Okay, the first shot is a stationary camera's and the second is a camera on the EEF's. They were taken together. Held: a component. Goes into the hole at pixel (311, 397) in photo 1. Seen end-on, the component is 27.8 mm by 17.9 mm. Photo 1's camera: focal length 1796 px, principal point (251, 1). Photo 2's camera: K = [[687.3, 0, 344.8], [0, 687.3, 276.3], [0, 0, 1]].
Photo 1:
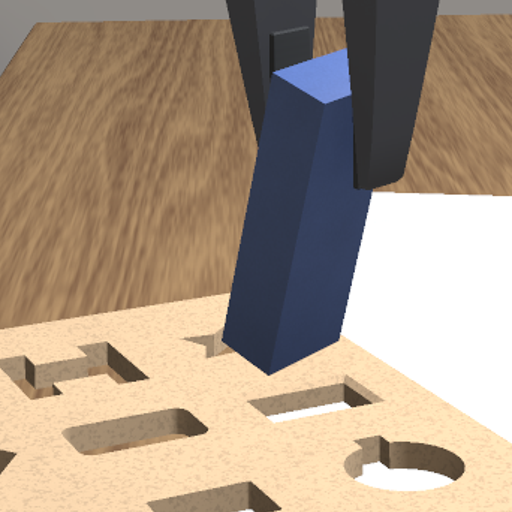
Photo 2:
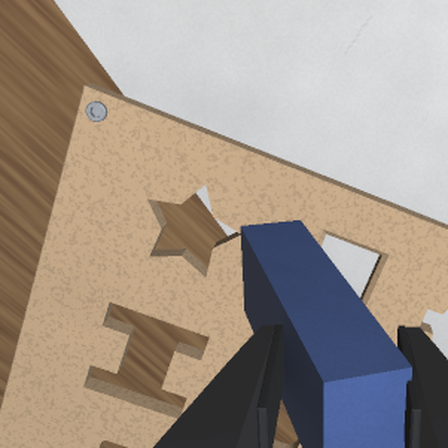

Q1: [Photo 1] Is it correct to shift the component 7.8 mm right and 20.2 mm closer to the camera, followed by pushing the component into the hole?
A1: Not yet. Swing the component's rear end 11° left and 16° farther from the camera, pivoting on its tip. Roll it 22° clockwise, as seen from its rear end. Then make that move, and push it straight in.
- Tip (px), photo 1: (280, 341)
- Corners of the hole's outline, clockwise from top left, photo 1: (245, 395), (343, 377), (377, 400), (276, 419)
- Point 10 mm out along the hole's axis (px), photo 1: (310, 360)
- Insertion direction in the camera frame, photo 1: [0.02, 0.99, 0.15]
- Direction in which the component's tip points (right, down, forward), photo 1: [-0.16, 0.89, 0.42]
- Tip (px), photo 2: (272, 266)
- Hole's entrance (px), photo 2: (337, 286)
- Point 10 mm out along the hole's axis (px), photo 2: (336, 298)
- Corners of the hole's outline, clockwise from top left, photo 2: (326, 235), (382, 257), (347, 334), (293, 314)
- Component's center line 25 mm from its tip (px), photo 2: (293, 304)
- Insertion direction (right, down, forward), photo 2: [0.00, -0.36, 0.93]
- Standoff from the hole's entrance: 8.2 mm
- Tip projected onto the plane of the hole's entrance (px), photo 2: (274, 257)
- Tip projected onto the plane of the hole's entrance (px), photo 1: (281, 370)
